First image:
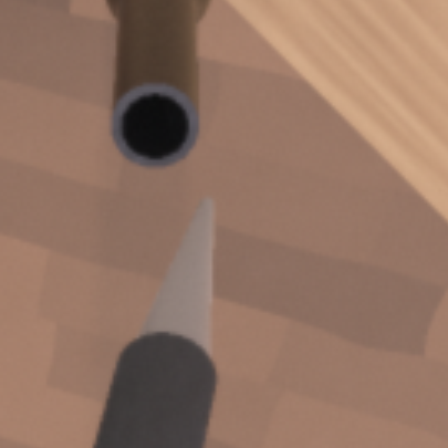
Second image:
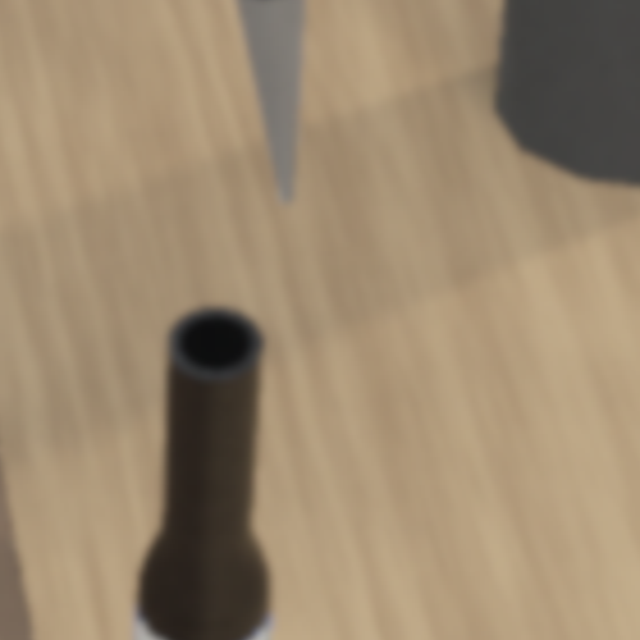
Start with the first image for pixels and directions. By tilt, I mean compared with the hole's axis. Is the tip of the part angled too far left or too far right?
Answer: Too far right

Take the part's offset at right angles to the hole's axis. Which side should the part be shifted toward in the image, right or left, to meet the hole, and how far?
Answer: Left, 7.3 mm

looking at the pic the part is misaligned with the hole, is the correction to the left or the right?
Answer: to the left

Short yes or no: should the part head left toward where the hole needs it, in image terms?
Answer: Yes

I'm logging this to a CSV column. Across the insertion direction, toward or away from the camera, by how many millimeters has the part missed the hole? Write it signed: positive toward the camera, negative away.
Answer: 4.3

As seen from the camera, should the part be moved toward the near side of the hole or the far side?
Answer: far

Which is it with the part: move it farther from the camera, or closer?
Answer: Move it farther from the camera, 4.3 mm.
